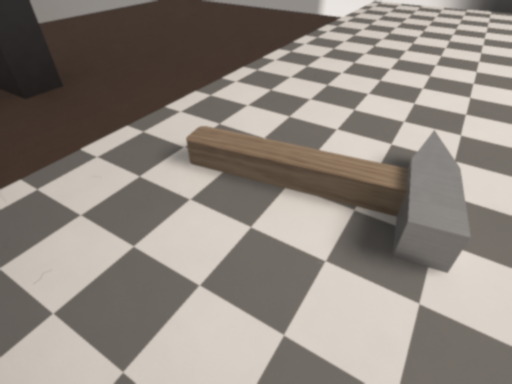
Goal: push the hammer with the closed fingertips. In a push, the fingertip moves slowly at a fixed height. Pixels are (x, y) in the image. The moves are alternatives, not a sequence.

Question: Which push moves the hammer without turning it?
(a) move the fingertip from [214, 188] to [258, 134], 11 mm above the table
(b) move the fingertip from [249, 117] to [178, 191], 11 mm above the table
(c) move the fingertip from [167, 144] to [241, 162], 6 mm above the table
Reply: (c)

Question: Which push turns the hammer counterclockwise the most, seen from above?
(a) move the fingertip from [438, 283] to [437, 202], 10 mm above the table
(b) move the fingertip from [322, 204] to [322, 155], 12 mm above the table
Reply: (a)
